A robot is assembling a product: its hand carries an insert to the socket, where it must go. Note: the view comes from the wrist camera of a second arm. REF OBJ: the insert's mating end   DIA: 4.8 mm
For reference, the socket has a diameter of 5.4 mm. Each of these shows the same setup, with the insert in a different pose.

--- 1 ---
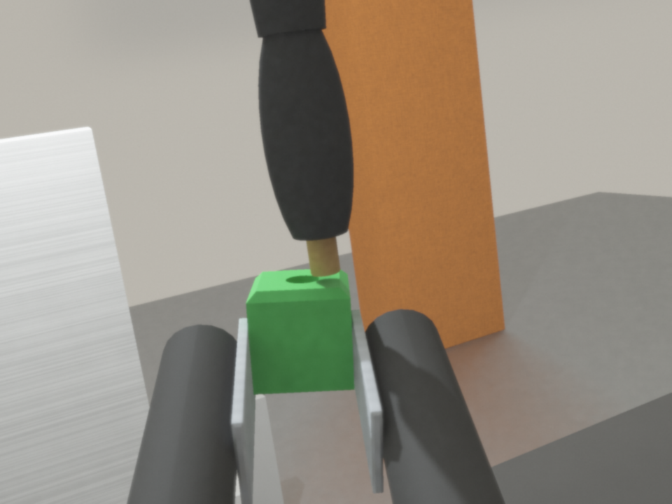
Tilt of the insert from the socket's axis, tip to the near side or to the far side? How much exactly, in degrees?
1.8° to the far side
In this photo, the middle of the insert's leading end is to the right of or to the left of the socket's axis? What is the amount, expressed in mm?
3.7 mm right
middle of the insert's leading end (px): (325, 272)

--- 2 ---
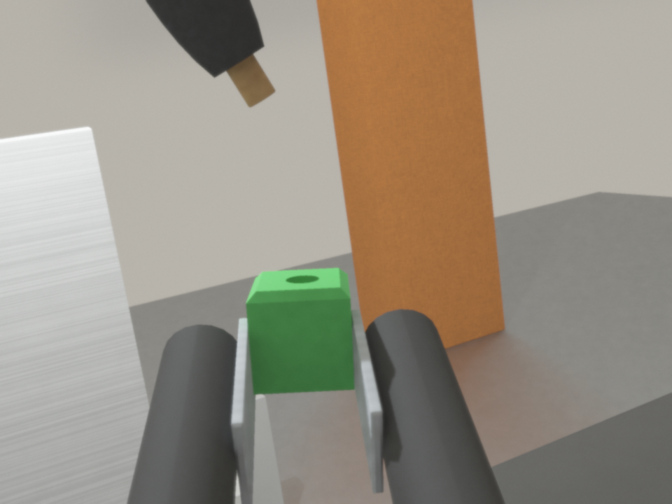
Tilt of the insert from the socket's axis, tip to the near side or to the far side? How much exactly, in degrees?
5.2° to the far side
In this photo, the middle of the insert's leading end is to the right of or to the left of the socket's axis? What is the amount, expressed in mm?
4.5 mm left
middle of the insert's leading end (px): (262, 99)

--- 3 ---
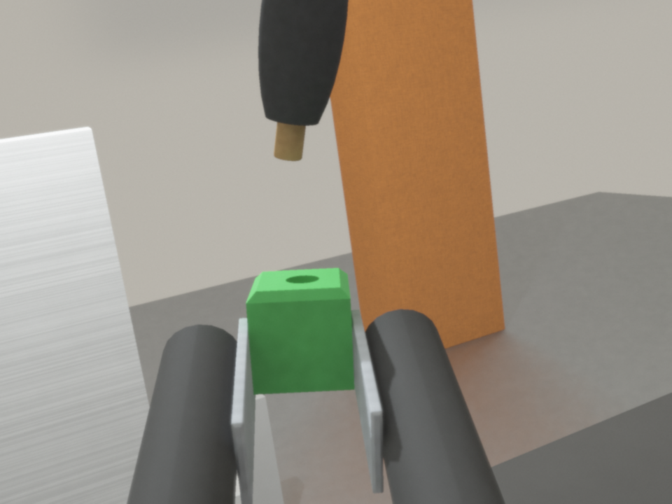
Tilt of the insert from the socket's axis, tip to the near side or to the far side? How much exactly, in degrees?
9.1° to the far side
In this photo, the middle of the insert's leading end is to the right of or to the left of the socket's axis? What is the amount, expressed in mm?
1.2 mm left
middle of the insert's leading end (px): (287, 157)

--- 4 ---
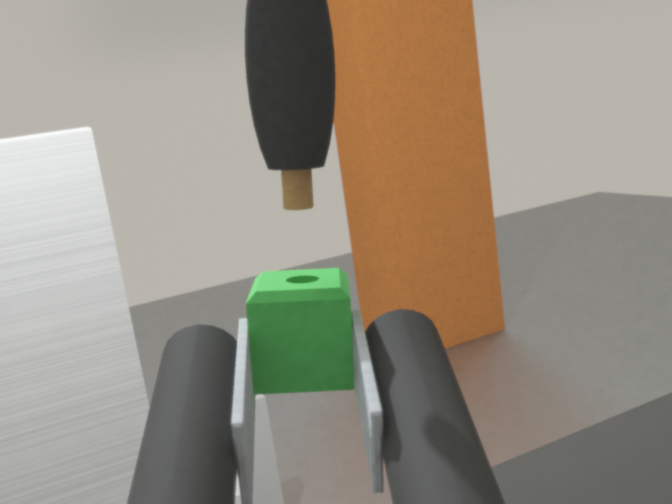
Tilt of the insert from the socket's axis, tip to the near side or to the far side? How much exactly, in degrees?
0.0°
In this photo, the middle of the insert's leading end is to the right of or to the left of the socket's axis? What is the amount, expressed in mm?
0.0 mm
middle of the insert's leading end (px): (298, 208)

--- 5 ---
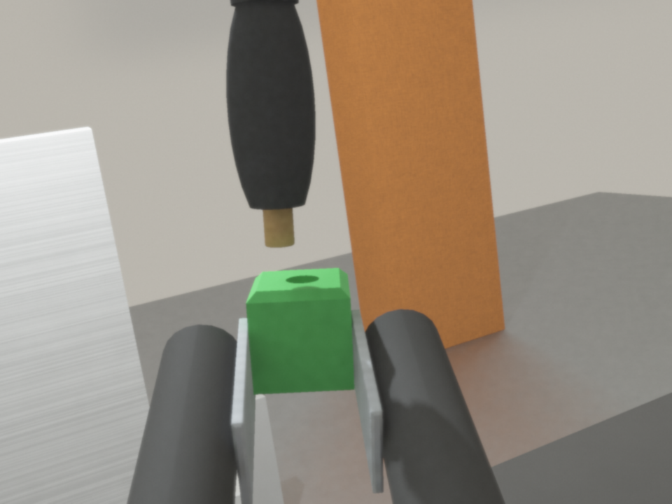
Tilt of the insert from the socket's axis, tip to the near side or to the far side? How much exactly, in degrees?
0.0°
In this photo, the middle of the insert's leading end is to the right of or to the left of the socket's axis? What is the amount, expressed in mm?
3.3 mm left
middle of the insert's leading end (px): (279, 245)

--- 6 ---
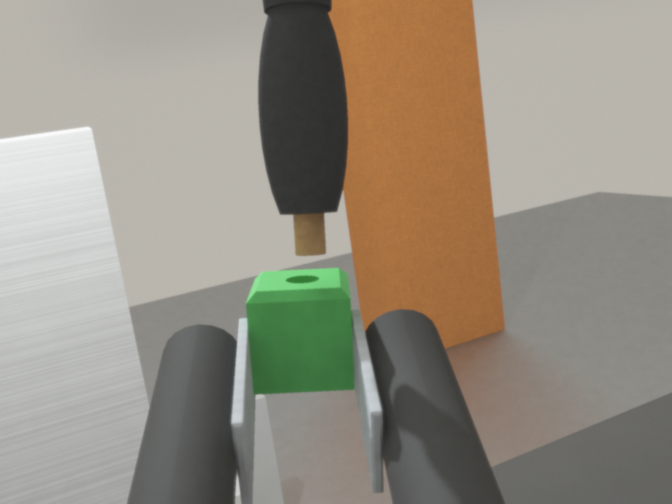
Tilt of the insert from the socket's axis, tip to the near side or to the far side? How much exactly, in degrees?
7.6° to the near side
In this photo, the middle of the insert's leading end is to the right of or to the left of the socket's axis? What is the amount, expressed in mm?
1.5 mm right
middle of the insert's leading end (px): (310, 254)

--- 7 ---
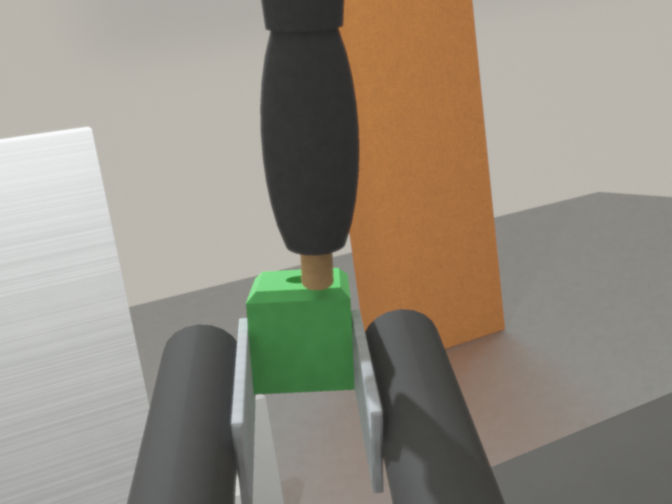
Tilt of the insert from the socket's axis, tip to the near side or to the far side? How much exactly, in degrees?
10.8° to the far side
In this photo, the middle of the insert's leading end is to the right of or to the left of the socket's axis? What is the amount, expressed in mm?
2.3 mm right
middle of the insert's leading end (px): (317, 283)
